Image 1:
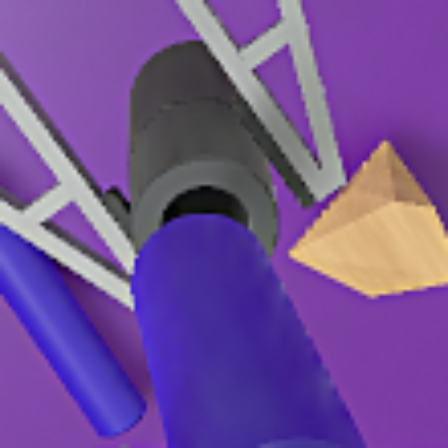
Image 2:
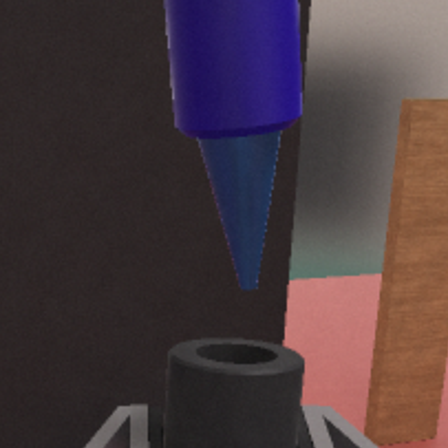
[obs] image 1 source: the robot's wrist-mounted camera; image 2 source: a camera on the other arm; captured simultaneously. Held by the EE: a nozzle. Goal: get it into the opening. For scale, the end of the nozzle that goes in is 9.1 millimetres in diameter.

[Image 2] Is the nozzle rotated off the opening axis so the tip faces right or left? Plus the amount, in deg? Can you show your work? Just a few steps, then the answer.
Tip at [248, 287]
20 mm back along its center line: [237, 104]
If it were straight, that would be at [262, 102]
The difference has a component of 24.5 px left
At about 9.44 px/mm, that's 24.5 / 9.44 = 2.6 mm
Its back end leans asin(2.6 / 20) = 7° that way, so its tip points right
=> Right, 7°

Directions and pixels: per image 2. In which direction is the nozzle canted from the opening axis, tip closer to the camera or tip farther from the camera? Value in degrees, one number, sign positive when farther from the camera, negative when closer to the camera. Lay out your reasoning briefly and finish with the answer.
If it were straight, the nozzle would be seen about 80° from end-on
It's seen about 74° from end-on
Its back end leans 80 - 74 = 6° closer to the camera, so its tip points farther from the camera
=> 6

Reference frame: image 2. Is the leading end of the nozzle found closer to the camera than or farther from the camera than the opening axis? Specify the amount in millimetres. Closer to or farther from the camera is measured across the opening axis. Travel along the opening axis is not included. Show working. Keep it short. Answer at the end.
Image 2: tip at [248, 287], opening at [236, 353]
Image 1: tip at [183, 236], opening at [204, 228]
Let g be the gap along the axis, d the offset away from image 2's camera, and s the offset to the right in image 2
s ≈ 0.9 mm
In image 2 it looks 7.5 mm out along the axis: 0.97 g + 0.24 d = 7.5
In image 1 it looks 0.6 mm out along the axis: 0.38 g + 0.84 d + 0.38 s = 0.6
Solving: g = 8.6 mm, d = -3.6 mm
=> Closer, 3.6 mm

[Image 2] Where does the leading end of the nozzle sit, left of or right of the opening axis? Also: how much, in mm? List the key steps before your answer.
Tip at [248, 287], opening at [236, 353]
Gap along the axis ≈ 8.6 mm
Pushed straight in, it lands at [243, 361]
Its miss has a component of 7.3 px right
Scale that way ≈ 8.53 px/mm
Offset = 7.3 / 8.53 = 0.9 mm
=> Right, 0.9 mm

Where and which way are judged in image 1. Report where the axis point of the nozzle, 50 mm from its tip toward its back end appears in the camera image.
[239, 385]

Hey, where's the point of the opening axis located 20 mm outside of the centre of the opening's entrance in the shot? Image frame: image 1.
[211, 305]

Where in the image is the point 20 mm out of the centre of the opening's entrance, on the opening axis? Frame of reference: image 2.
[248, 181]

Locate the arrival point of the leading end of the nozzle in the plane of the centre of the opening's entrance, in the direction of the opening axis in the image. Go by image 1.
[181, 206]
